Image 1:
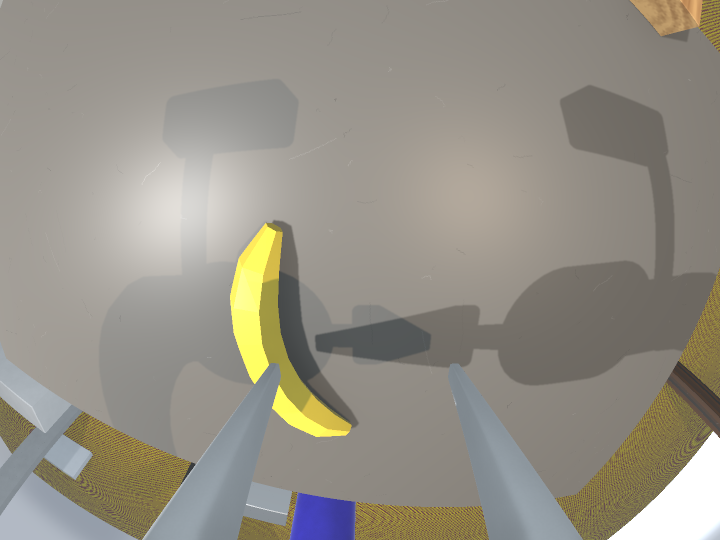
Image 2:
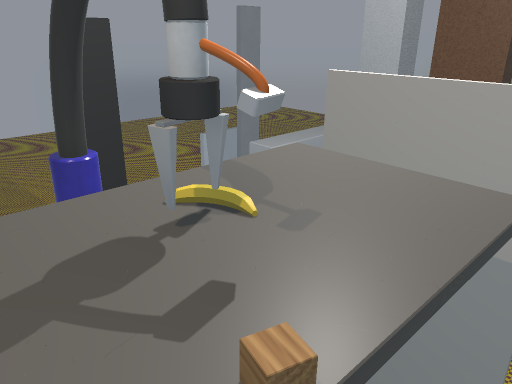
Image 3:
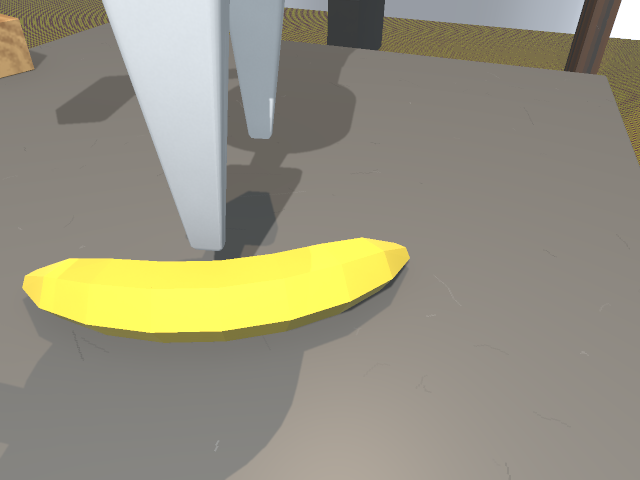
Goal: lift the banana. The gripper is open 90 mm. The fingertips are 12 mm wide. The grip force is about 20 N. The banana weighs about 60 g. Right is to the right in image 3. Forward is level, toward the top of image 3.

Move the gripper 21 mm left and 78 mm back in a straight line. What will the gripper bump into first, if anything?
Nothing
